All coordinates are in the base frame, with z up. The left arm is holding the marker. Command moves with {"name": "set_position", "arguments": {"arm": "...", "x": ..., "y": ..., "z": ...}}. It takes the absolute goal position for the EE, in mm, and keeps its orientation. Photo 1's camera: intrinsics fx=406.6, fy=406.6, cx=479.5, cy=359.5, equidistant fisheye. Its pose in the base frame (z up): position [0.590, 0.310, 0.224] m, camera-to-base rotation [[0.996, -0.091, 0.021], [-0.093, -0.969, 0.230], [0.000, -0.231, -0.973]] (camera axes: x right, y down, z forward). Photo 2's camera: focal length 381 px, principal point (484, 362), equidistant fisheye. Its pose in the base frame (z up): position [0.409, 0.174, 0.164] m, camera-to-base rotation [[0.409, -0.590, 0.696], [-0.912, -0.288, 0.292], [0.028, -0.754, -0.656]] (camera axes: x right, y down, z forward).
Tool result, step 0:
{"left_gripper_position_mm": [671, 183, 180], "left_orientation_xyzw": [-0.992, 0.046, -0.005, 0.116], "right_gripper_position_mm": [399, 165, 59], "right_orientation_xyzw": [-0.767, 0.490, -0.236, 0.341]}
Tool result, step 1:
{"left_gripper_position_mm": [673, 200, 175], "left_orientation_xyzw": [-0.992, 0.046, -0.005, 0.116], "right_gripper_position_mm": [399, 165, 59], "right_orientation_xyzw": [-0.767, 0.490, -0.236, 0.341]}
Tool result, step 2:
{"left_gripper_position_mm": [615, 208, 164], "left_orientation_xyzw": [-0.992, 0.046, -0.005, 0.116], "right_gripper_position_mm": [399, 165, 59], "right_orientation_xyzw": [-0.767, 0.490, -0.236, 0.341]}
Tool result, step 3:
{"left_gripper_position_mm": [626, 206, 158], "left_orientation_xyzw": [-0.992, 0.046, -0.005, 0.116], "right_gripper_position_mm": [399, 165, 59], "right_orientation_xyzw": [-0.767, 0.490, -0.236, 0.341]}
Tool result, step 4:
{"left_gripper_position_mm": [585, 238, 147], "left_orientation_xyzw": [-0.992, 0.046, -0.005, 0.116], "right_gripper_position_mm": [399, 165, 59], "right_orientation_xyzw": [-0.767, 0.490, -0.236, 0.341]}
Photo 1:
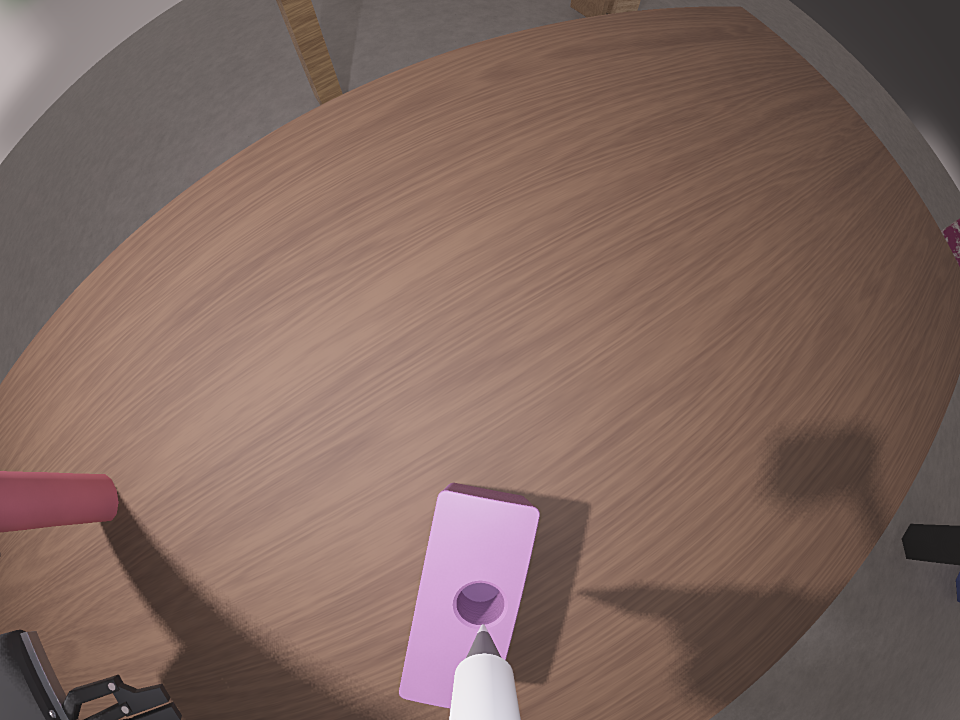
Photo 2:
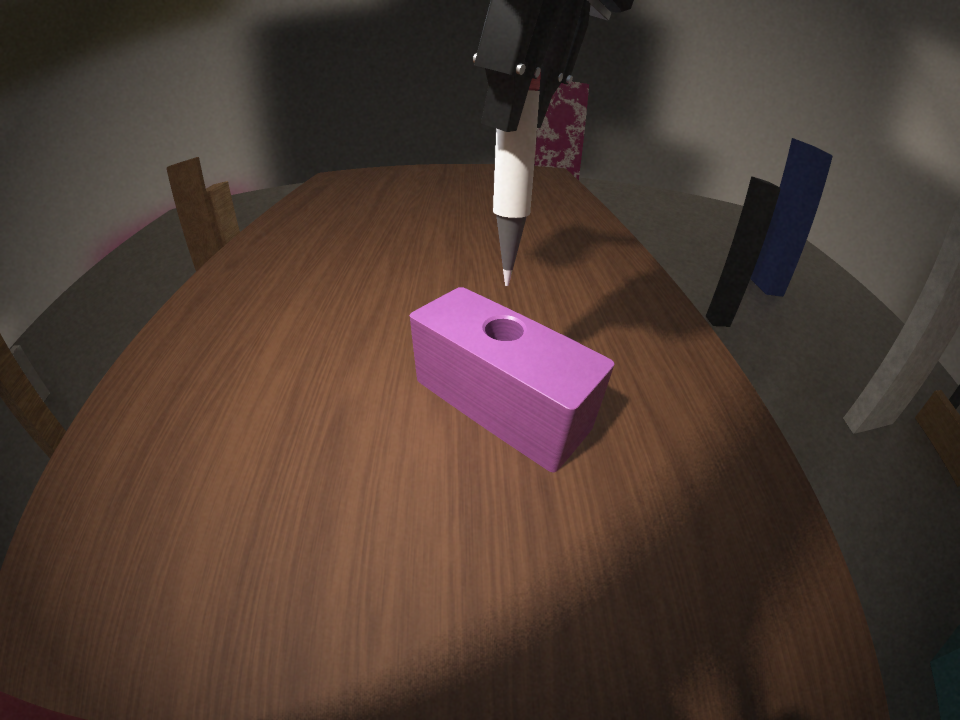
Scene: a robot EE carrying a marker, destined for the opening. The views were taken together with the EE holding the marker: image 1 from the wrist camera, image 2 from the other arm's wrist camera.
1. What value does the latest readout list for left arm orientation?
[-0.992, 0.046, -0.005, 0.116]
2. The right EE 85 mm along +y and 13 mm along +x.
{"name": "set_position", "arguments": {"arm": "right", "x": 412, "y": 250, "z": 59}}
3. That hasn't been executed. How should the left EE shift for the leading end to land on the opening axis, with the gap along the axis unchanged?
{"name": "set_position", "arguments": {"arm": "left", "x": 584, "y": 237, "z": 147}}
